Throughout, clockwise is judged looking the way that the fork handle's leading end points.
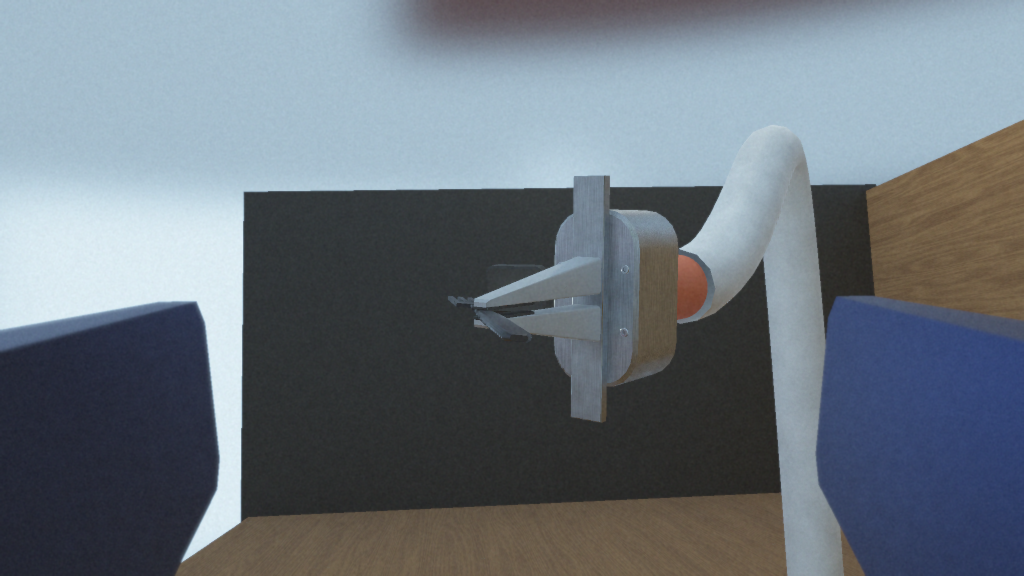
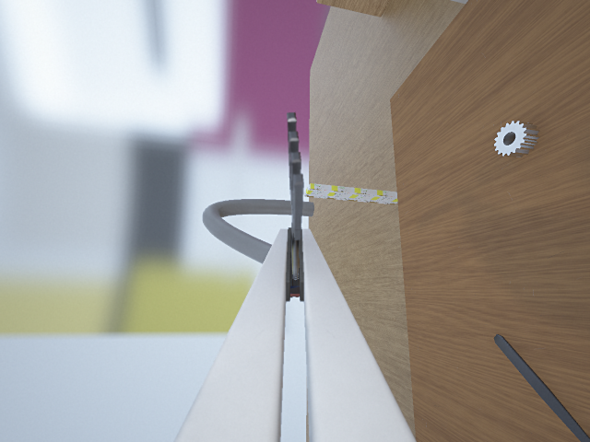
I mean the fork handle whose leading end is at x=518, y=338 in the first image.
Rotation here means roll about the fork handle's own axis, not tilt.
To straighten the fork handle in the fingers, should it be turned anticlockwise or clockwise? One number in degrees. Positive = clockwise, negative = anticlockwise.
5
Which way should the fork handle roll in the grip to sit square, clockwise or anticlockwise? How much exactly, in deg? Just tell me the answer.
Clockwise, 5°
